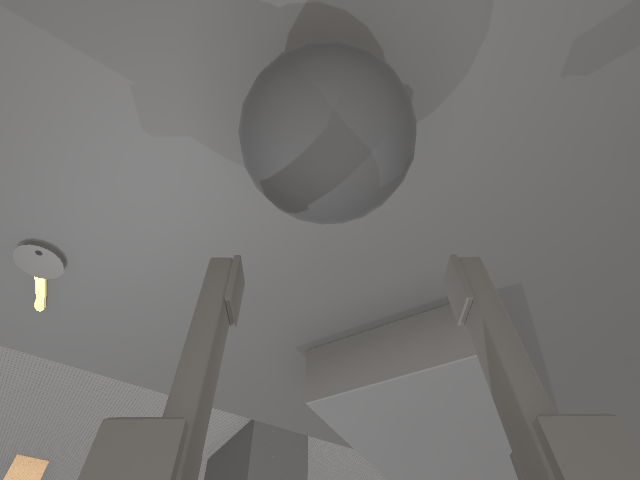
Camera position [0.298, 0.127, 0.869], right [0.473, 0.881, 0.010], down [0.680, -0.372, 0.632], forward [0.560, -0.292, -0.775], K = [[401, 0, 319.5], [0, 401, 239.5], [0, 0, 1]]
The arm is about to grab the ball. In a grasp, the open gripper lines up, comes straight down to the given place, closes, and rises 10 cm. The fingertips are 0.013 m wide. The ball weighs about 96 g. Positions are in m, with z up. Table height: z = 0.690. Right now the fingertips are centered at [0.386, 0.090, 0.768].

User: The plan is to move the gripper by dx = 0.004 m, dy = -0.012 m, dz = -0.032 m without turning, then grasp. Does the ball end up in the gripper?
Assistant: No.

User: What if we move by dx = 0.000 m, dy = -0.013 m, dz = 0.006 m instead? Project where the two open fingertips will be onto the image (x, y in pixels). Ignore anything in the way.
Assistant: [210, 292] and [413, 292]

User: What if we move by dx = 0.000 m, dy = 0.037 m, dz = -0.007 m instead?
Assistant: [339, 213] and [550, 213]

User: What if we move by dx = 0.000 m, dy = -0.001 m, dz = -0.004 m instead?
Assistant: [242, 261] and [440, 260]

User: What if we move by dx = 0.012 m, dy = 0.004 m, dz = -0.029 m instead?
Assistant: [278, 234] and [446, 234]
